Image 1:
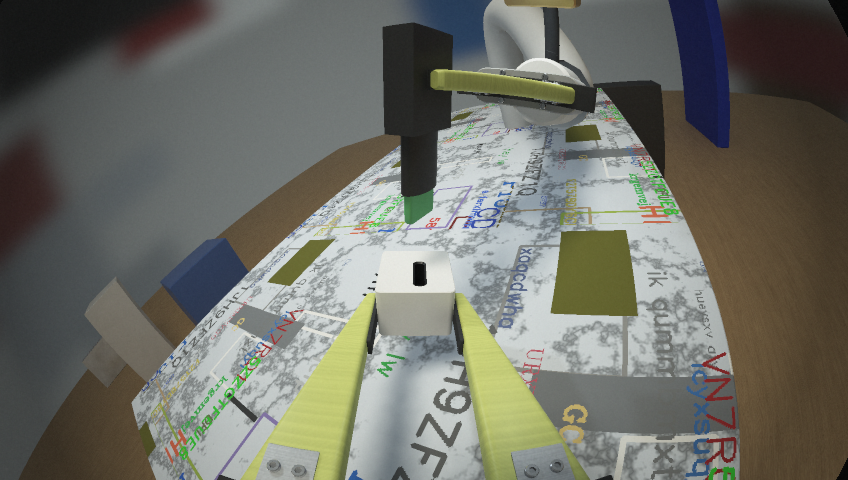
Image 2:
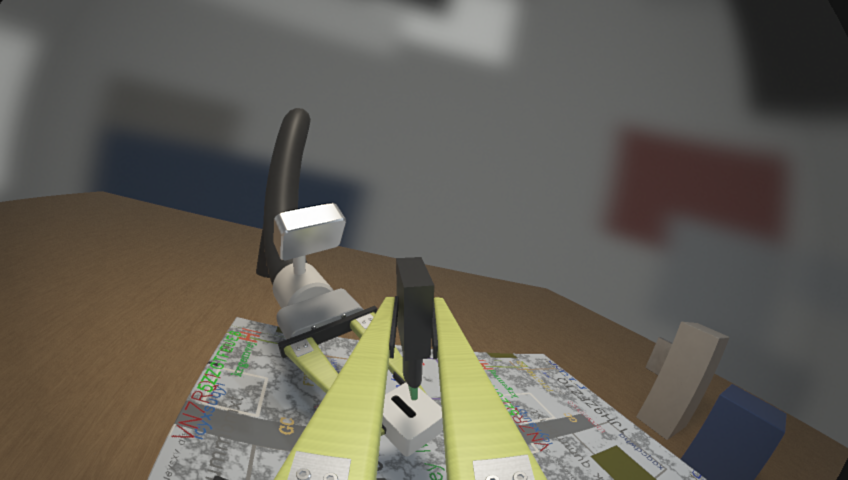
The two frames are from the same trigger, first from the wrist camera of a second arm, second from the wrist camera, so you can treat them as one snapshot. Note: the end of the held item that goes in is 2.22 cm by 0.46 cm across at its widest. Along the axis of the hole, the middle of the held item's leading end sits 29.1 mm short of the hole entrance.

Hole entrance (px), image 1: (419, 273)
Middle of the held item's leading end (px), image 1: (419, 215)
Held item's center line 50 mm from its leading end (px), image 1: (420, 114)
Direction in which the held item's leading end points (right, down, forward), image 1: [0.00, 0.86, 0.52]
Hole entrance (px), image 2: (403, 406)
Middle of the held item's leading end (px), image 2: (412, 388)
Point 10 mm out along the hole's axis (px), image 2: (404, 398)
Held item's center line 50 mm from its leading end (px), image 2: (412, 330)
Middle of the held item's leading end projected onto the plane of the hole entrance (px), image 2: (409, 412)
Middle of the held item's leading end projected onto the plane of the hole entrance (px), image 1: (419, 266)
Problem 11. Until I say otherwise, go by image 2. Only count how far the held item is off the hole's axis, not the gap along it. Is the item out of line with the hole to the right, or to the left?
right
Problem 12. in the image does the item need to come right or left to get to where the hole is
left
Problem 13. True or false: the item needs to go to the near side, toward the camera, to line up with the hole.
False
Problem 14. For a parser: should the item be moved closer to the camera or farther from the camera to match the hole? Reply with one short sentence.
It should be moved farther from the camera.
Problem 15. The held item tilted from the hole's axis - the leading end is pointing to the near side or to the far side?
Near side
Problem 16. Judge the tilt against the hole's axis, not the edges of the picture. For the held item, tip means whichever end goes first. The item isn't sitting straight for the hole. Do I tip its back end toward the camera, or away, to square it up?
Toward
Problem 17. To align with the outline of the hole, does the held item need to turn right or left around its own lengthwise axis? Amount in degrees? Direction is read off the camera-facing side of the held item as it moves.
Right, 32°
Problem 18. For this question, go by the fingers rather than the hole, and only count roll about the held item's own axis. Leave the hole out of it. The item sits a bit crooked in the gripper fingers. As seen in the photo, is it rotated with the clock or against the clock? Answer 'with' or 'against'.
against
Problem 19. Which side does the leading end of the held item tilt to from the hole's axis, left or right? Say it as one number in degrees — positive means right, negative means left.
+3
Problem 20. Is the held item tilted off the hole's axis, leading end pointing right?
Yes
